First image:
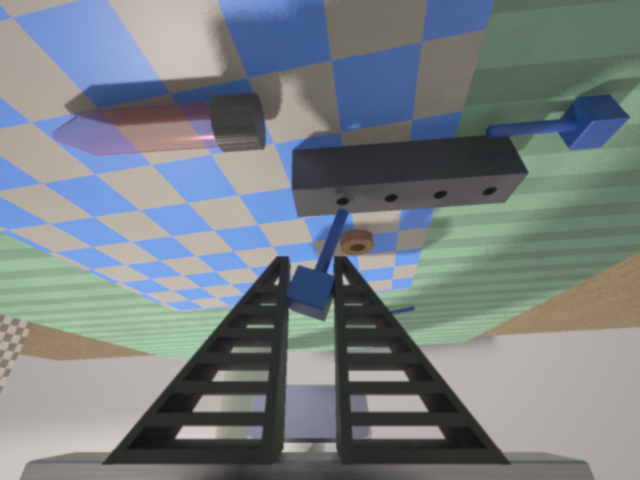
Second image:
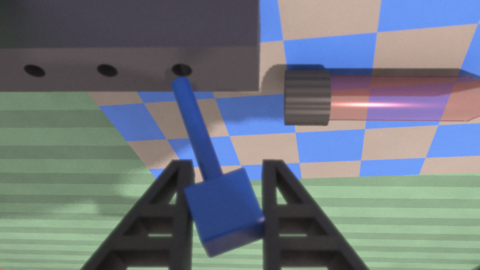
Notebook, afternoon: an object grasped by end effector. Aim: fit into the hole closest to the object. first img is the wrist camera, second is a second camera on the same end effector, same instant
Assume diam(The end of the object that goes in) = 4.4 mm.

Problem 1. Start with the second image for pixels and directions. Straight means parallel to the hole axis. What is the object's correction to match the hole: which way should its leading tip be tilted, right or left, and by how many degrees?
Right, 21 degrees

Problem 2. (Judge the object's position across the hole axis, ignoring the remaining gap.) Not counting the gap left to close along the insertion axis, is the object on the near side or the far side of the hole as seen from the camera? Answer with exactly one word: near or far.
near
